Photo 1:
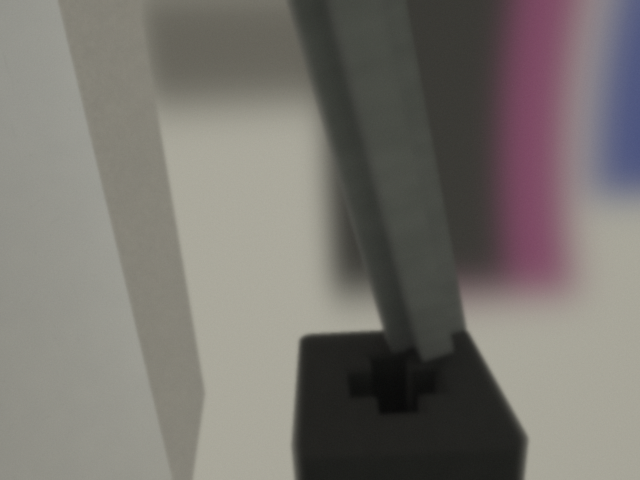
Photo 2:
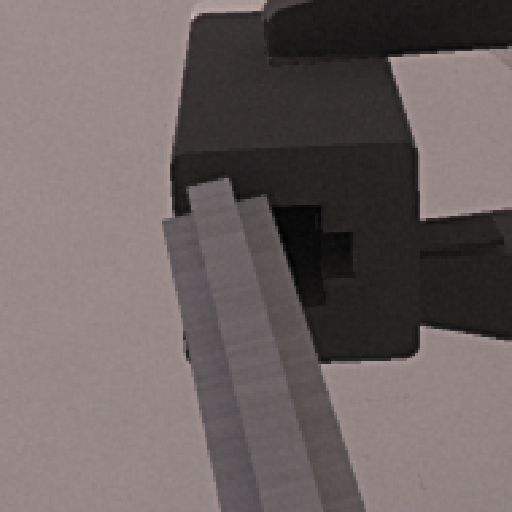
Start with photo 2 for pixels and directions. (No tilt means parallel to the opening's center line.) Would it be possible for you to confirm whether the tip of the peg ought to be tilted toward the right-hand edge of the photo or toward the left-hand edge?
It ought to be tilted toward the right-hand edge.
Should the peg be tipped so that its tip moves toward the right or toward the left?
Its tip should move toward the right.
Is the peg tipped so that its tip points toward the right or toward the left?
Its tip points toward the left.
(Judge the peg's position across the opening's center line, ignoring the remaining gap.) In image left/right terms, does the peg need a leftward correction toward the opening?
No
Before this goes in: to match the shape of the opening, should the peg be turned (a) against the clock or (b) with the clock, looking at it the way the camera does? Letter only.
b
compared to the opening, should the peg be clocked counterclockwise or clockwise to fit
clockwise
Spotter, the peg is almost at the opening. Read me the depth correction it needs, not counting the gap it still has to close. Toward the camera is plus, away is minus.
-4.5 mm
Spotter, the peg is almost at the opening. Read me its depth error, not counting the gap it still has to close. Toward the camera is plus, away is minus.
+4.5 mm
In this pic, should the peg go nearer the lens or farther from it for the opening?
Farther
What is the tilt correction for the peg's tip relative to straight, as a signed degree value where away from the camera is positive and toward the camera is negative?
+13°
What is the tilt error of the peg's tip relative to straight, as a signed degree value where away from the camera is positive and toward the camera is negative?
-13°
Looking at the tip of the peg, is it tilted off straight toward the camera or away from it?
Toward
